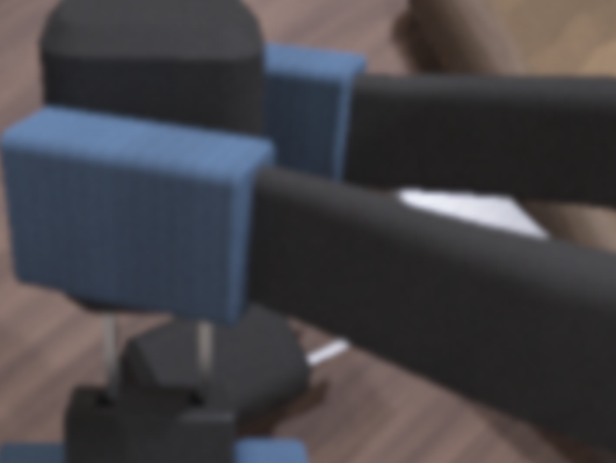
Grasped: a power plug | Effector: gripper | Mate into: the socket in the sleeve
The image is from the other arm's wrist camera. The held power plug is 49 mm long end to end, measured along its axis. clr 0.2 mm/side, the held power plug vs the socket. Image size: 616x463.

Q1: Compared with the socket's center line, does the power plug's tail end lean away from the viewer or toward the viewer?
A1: toward
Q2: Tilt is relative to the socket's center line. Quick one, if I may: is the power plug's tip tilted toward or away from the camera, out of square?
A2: Away
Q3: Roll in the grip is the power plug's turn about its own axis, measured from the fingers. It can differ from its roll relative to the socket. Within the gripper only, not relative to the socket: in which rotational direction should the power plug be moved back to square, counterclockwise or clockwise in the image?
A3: Clockwise
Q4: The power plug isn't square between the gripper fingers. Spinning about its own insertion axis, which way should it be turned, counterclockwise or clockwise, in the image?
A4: clockwise
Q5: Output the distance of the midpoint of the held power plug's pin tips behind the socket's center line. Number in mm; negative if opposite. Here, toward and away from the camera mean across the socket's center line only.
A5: +2
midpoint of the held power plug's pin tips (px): [158, 387]
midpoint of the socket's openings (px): [150, 399]
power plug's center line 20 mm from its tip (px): [156, 256]
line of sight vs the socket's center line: 72.8°
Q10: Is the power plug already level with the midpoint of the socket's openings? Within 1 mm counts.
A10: yes
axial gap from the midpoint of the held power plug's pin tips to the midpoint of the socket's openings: 1 mm
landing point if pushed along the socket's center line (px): [158, 394]
